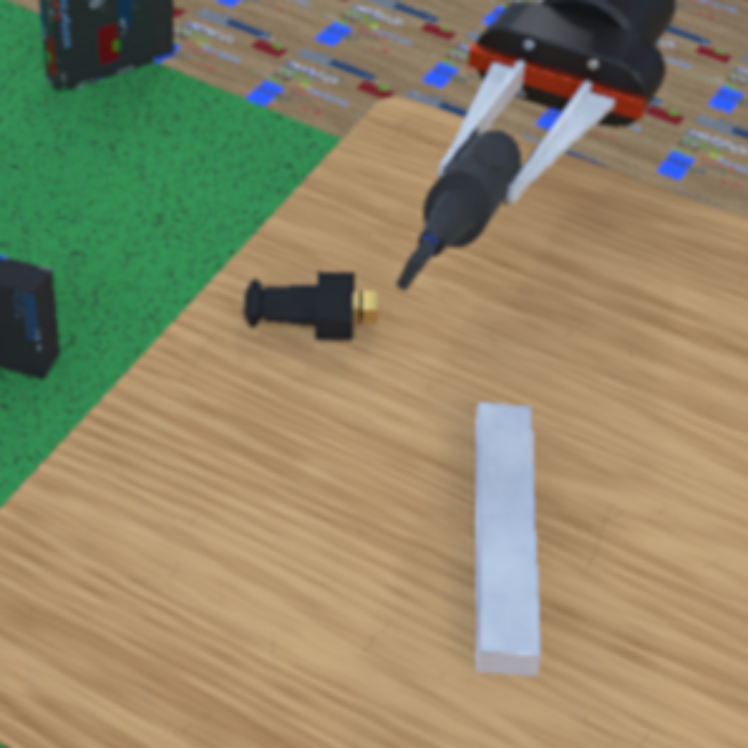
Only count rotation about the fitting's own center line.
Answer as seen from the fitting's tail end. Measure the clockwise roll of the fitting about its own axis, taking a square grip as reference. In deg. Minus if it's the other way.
-16
